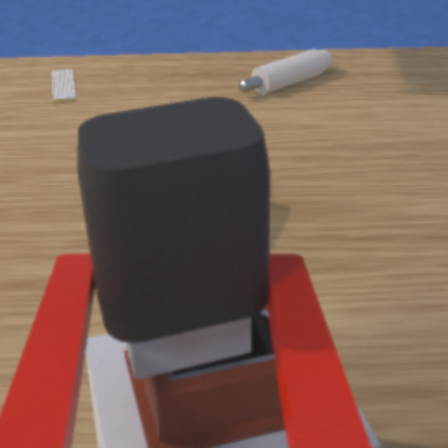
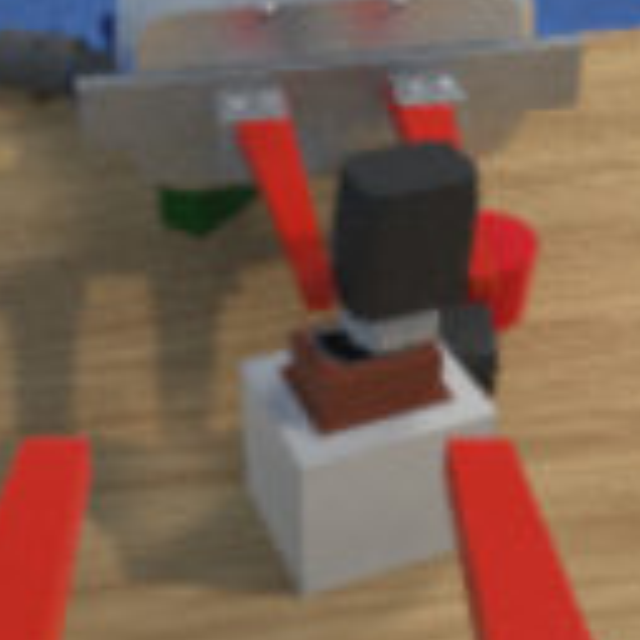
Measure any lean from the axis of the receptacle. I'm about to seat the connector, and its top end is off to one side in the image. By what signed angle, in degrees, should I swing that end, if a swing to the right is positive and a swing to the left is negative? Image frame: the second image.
-3°

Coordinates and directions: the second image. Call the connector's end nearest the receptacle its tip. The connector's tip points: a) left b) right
a

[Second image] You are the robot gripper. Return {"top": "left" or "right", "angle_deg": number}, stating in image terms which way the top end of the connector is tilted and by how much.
{"top": "right", "angle_deg": 3}

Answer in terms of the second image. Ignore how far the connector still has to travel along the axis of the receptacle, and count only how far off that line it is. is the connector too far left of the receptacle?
no

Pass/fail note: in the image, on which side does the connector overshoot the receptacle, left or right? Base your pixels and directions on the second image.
Right

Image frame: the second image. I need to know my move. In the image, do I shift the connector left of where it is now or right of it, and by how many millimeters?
Left of it, 5.8 mm

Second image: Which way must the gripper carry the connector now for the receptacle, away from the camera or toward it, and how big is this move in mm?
Toward the camera, 2.7 mm.

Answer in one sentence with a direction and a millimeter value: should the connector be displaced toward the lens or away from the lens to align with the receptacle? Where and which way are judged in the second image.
It should be displaced 2.7 mm toward the lens.
